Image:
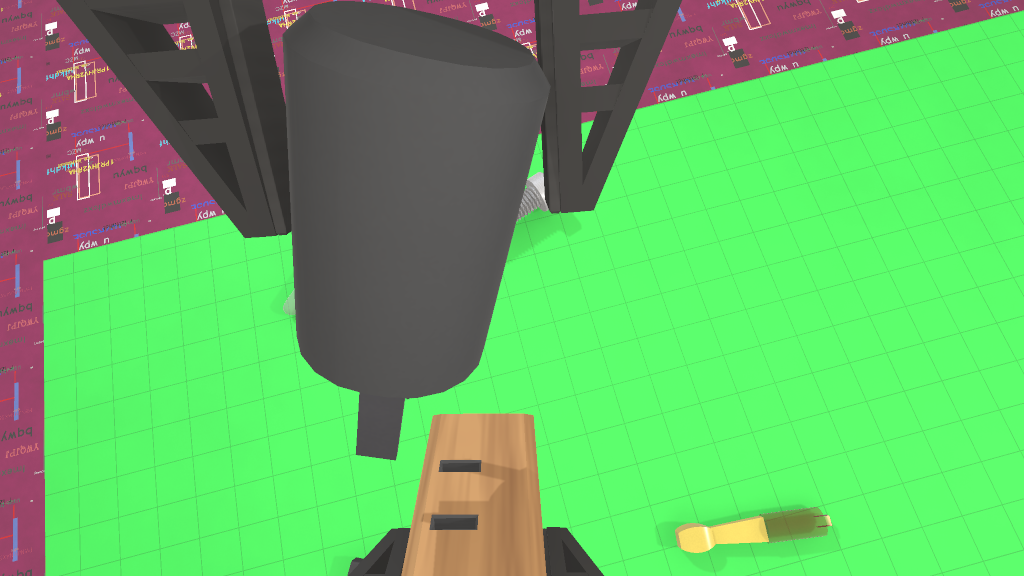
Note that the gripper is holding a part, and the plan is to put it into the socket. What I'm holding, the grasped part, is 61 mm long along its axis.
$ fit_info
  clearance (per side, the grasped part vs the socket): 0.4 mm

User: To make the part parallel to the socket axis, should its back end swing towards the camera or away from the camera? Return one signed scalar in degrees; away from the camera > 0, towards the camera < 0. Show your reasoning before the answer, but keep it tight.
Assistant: If it were straight, the part would be seen about 51° from end-on
It's seen about 38° from end-on
Its back end leans 51 - 38 = 13° towards the camera, so its tip points away from the camera
So: 13

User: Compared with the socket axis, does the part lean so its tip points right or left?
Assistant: Left

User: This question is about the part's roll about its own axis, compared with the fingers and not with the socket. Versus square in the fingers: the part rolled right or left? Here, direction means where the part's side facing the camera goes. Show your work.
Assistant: Across its tip, its midline runs from [366, 420] to [403, 425]
Square in the fingers, that would run from [366, 421] to [403, 425]
So it's rolled about 2° left
So: Left

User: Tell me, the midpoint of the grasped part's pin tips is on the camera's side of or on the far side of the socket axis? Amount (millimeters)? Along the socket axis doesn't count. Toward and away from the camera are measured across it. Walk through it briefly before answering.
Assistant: Tip at [385, 423], socket at [457, 492]
Gap along the axis ≈ 13.8 mm
Pushed straight in, it lands at [392, 483]
Its miss has a component of 19.4 px away from the camera
Scale that way ≈ 4.23 px/mm
Offset = 19.4 / 4.23 = 4.6 mm
So: 4.6 mm to the far side

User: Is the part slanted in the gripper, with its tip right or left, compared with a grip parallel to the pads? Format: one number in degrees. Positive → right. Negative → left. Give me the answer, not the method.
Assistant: -17

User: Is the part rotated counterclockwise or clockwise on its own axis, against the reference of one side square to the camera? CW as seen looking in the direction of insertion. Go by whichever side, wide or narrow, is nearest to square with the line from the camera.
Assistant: Clockwise
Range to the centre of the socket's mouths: 9.8 cm
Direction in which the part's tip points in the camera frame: [-0.21, 0.78, 0.59]
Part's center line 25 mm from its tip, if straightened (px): [368, 289]
